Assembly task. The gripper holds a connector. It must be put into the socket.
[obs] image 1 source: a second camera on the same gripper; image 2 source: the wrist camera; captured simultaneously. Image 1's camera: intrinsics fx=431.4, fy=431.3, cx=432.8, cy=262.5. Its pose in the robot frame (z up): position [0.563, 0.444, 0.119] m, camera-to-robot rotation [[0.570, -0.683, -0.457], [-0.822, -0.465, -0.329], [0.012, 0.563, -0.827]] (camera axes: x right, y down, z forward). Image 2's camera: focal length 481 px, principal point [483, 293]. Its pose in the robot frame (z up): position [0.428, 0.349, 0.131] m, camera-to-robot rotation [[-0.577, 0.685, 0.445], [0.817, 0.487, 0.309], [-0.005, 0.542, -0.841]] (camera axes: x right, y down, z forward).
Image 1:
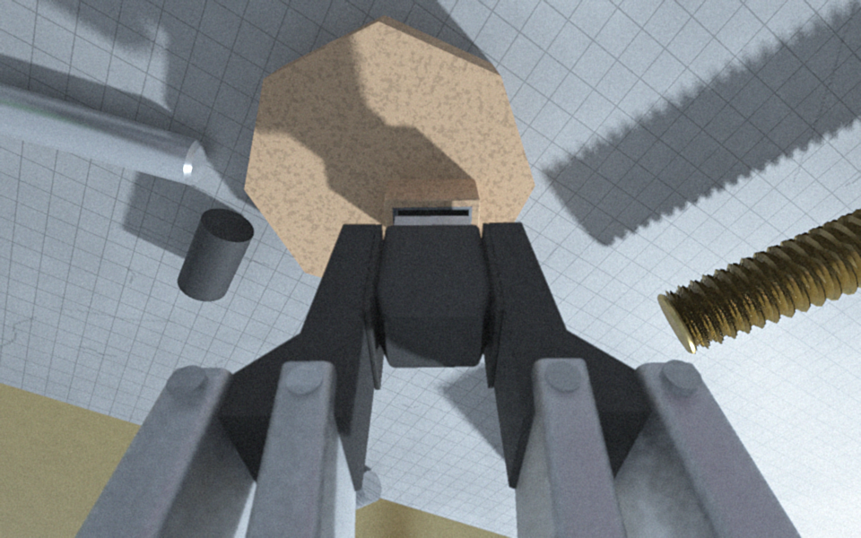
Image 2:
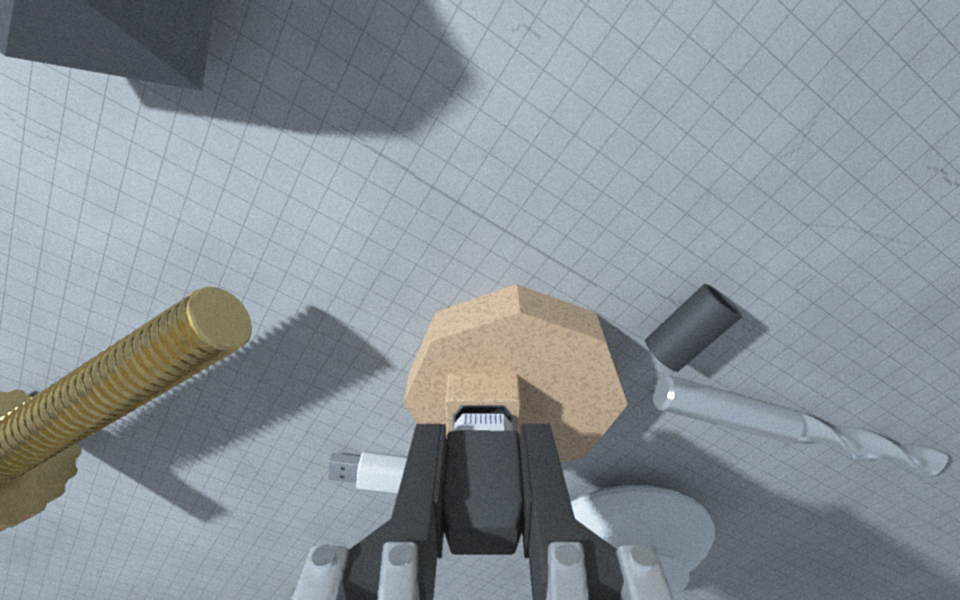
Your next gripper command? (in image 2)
It's lined up and straight, so push it straight in.

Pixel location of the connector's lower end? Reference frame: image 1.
[432, 234]

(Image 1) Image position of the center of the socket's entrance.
[432, 228]

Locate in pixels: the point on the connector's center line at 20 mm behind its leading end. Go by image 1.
[433, 285]

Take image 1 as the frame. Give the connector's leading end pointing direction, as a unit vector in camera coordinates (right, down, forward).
[-0.01, -0.56, 0.83]

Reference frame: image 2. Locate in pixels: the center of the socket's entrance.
[483, 418]

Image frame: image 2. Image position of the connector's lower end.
[483, 425]

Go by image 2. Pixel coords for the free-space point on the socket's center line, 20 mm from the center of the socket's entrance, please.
[482, 474]

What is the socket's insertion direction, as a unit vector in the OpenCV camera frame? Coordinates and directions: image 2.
[0.01, -0.54, 0.84]

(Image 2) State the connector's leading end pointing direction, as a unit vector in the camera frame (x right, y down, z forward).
[0.00, -0.54, 0.84]

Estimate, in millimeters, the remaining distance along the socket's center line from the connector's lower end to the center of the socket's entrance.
3 mm

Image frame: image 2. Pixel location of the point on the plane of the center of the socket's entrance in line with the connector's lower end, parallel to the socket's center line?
[483, 418]

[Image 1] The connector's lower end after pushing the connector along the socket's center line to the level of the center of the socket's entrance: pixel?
[432, 229]
